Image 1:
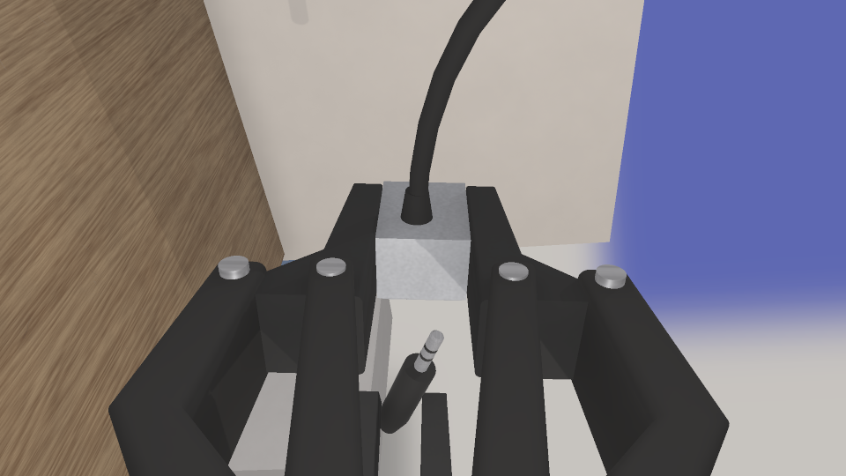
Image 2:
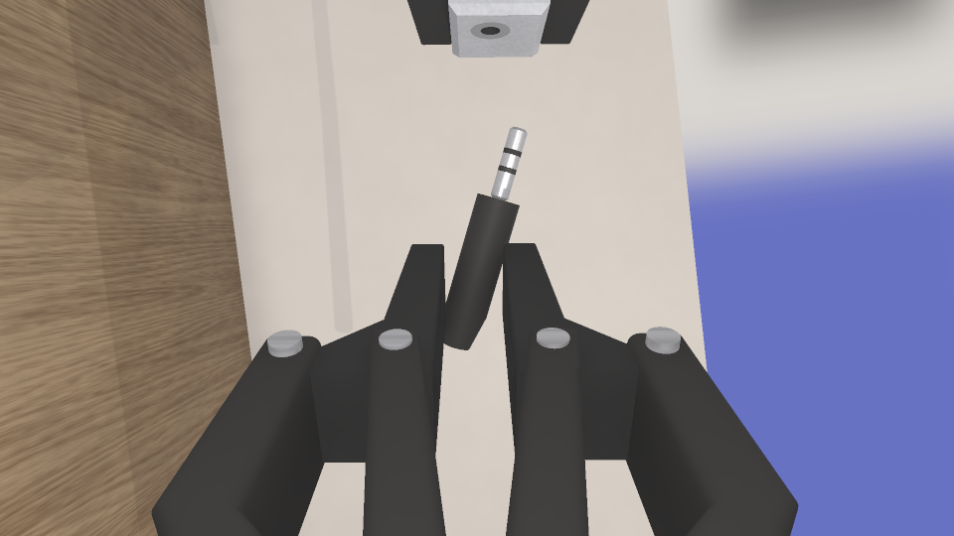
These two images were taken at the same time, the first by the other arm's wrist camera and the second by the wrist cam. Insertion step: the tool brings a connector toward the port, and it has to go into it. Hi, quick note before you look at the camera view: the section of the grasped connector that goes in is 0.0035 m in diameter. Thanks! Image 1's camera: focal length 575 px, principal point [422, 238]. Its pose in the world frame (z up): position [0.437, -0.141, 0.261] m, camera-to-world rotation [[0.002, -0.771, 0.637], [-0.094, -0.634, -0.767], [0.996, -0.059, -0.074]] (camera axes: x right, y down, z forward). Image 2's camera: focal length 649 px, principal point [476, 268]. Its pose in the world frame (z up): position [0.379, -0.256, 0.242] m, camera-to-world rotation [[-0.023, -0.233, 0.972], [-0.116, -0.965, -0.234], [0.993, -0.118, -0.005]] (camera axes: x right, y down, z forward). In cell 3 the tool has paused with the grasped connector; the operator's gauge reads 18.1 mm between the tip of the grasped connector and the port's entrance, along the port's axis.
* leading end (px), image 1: [437, 334]
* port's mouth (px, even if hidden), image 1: [415, 280]
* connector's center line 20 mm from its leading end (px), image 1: [413, 380]
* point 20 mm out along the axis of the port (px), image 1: [414, 347]
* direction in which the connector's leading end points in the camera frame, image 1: [0.30, -0.70, -0.65]
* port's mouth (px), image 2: [490, 30]
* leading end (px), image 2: [519, 128]
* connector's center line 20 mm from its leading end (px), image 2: [489, 229]
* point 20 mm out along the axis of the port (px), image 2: [491, 135]
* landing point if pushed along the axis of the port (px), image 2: [518, 35]
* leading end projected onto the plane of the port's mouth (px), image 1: [440, 273]
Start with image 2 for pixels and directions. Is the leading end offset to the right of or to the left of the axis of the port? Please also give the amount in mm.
5 mm right
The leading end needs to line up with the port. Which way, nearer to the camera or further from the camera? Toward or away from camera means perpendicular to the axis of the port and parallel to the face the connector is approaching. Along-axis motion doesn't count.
nearer
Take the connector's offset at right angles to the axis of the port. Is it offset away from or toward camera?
Away
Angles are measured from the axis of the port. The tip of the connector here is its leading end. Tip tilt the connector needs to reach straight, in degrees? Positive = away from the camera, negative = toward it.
+8°
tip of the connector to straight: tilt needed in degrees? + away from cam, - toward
+8°
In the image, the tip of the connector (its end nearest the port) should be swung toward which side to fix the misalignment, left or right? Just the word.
left
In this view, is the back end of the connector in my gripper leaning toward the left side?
Yes
